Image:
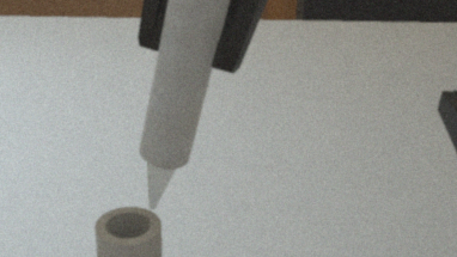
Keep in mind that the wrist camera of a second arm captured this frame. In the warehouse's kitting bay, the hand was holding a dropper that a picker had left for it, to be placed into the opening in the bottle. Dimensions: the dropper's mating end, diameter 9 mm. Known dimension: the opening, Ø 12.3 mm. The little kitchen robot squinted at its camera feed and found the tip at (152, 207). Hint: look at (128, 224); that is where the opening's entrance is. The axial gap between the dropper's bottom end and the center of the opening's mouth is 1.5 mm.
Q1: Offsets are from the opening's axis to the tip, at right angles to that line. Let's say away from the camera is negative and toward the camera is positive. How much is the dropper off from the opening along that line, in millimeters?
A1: -5.7 mm

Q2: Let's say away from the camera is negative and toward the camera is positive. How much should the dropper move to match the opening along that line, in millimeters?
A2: +5.7 mm

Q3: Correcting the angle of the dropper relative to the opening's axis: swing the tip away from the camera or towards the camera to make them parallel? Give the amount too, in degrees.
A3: towards, 8.0°

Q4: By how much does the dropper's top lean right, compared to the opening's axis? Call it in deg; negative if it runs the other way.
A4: 11.2

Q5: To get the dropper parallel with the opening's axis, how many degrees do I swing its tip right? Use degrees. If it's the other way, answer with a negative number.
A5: 11.2

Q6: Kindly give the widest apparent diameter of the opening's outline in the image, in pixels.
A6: 45 px

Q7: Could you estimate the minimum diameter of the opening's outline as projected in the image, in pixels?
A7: 26 px

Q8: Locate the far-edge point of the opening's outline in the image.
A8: (128, 212)

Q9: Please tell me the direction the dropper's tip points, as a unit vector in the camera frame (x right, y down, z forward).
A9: [-0.17, 0.84, 0.51]

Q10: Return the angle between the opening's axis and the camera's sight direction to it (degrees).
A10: 55.6°

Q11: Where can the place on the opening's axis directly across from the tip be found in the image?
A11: (127, 220)

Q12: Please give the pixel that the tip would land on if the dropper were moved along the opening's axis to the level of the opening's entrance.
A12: (152, 211)
